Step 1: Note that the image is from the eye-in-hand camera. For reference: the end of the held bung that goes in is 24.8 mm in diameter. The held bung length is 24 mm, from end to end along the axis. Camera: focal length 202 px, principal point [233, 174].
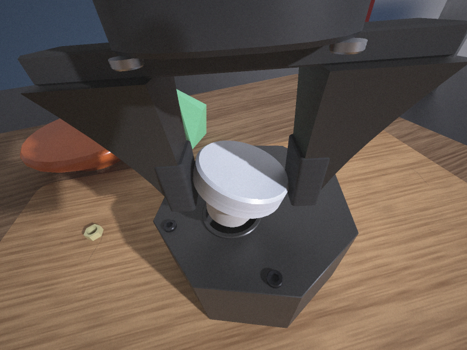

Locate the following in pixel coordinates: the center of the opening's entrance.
[231, 210]
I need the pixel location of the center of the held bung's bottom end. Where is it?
[228, 208]
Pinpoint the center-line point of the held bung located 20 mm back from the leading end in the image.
[241, 173]
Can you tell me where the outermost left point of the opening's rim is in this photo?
[205, 213]
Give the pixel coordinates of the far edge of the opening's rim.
[229, 191]
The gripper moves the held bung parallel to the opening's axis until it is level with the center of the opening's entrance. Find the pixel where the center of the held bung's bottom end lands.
[230, 221]
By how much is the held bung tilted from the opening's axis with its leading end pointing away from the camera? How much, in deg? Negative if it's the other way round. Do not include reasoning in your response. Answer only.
-1
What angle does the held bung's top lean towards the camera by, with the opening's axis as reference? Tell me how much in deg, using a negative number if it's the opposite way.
-1
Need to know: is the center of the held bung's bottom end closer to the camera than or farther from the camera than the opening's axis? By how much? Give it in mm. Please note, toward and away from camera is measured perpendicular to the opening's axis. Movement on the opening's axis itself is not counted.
closer, 6.2 mm
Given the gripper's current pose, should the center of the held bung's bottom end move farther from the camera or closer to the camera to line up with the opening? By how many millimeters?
farther, 6.2 mm
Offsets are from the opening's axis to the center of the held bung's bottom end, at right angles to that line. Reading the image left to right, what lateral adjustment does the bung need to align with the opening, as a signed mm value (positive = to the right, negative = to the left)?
+1.4 mm
